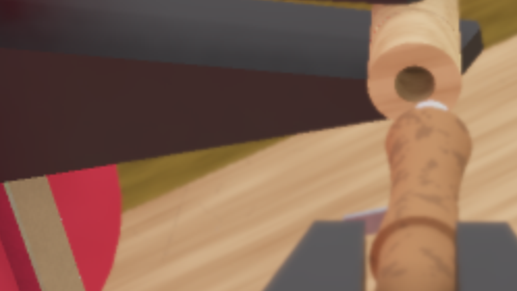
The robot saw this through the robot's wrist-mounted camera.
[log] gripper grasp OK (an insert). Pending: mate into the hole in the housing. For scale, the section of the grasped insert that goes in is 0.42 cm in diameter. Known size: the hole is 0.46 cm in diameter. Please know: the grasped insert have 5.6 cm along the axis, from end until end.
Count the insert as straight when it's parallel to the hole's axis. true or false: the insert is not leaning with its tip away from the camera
false
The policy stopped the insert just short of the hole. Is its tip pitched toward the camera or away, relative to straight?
Its tip is pitched away from the camera.
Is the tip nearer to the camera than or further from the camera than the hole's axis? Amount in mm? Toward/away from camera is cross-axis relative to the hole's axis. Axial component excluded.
2.1 mm nearer
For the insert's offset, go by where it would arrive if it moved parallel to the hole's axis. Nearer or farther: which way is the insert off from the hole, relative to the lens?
Nearer
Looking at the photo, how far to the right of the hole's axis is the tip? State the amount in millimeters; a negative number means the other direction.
1.7
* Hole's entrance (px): [414, 84]
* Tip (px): [430, 118]
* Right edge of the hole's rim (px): [435, 84]
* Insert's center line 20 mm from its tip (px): [423, 204]
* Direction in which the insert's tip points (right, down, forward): [0.07, -0.40, 0.91]
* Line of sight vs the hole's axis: 28°
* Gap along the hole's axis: 11.5 mm
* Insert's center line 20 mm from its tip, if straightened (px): [432, 224]
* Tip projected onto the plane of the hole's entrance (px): [430, 67]
